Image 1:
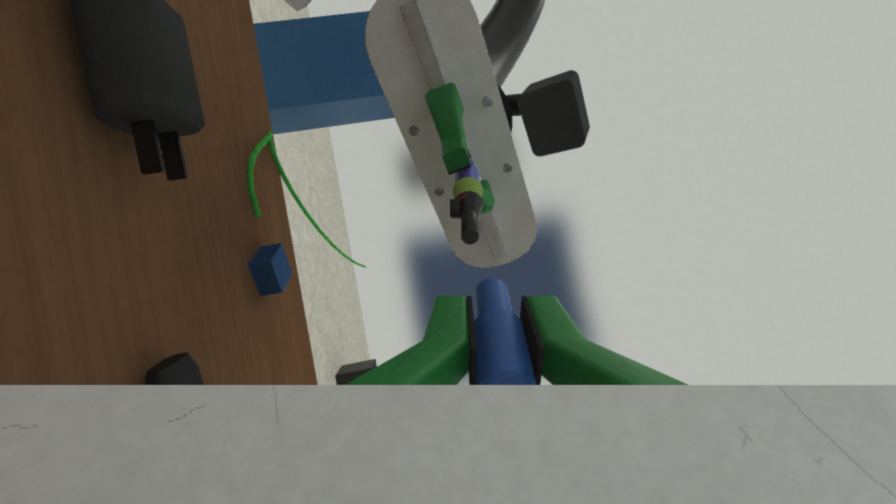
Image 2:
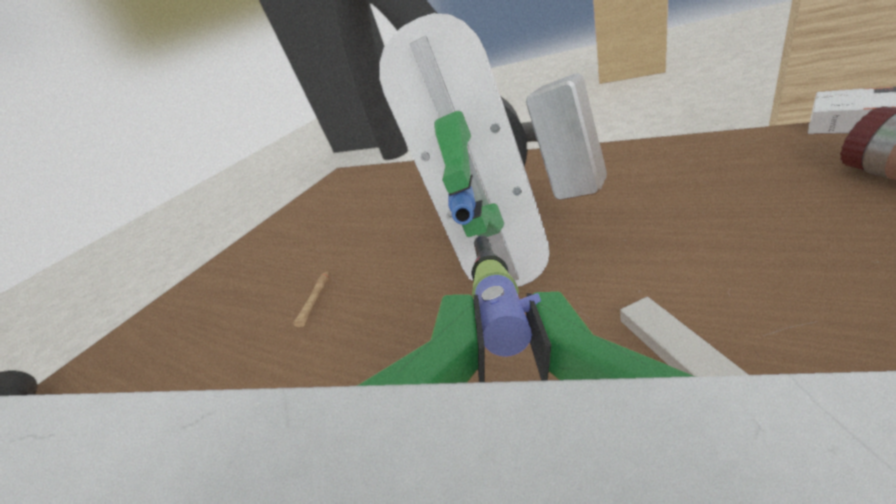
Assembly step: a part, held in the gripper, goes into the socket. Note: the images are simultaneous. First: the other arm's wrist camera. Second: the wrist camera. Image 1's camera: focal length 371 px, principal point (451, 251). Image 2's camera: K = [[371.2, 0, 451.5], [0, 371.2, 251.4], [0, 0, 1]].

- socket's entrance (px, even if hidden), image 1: (491, 290)
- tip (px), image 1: (470, 237)
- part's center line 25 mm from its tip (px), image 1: (468, 201)
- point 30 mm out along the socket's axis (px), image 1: (482, 235)
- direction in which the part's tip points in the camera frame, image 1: [-0.02, 0.54, -0.84]
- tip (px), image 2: (481, 242)
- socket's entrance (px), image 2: (462, 214)
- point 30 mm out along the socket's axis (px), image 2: (465, 246)
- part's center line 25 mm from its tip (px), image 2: (490, 276)
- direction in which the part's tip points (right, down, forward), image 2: [-0.02, -0.39, 0.92]
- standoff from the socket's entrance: 21 mm
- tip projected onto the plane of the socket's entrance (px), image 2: (477, 221)
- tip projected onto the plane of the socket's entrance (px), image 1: (473, 276)
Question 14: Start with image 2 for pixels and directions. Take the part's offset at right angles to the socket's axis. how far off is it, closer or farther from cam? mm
farther, 4 mm
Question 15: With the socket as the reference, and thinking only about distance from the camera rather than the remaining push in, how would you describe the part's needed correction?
Closer to the camera
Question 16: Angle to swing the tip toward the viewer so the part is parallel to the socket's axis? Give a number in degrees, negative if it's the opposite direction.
1
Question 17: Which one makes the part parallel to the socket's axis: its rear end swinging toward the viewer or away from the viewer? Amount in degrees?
1° away
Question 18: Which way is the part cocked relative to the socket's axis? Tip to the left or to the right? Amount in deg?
1° left
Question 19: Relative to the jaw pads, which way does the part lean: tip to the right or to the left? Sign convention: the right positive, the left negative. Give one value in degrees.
-1
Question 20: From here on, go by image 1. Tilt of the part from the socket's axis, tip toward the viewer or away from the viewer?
away
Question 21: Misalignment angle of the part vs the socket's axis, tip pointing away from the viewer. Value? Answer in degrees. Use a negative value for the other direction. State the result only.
2
